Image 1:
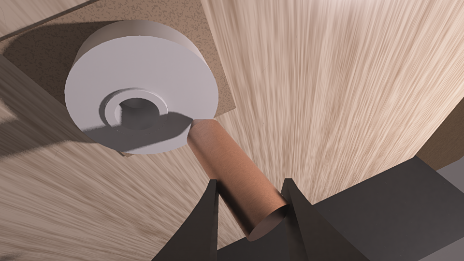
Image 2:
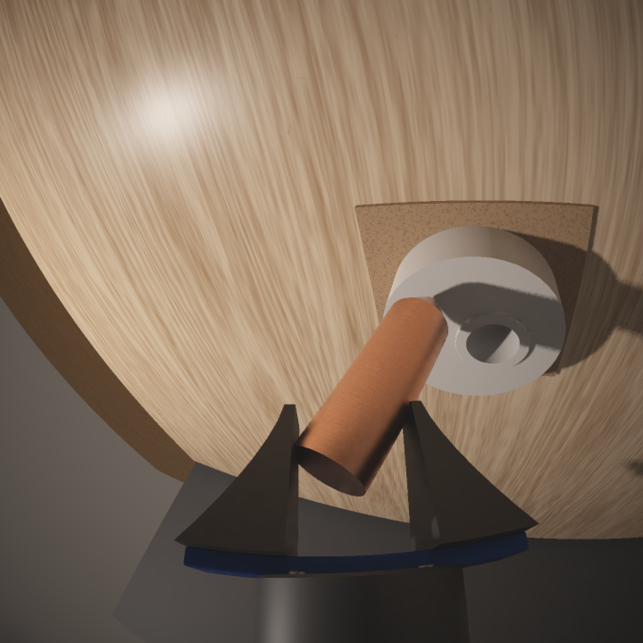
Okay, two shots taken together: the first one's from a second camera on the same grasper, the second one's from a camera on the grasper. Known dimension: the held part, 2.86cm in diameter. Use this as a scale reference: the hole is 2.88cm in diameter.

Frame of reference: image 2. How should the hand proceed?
Tilt the held part's back end 12° right, pivoting on its tip. Move the held part 33.3 mm right and 26.3 mm farther from the camera. Then guide it straight in.
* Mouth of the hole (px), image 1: (138, 114)
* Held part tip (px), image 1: (195, 122)
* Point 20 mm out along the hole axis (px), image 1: (139, 134)
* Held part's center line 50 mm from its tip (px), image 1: (226, 164)
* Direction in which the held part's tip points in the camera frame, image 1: [-0.53, -0.58, 0.62]
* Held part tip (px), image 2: (430, 301)
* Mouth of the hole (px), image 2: (492, 344)
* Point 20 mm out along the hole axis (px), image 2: (492, 374)
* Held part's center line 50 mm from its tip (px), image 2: (387, 376)
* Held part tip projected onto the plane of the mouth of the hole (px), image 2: (430, 300)
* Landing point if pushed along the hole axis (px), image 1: (194, 121)
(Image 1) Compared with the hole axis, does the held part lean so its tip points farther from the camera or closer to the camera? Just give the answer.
Farther
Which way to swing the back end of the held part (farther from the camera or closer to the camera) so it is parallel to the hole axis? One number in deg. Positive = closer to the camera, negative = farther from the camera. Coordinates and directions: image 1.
-2
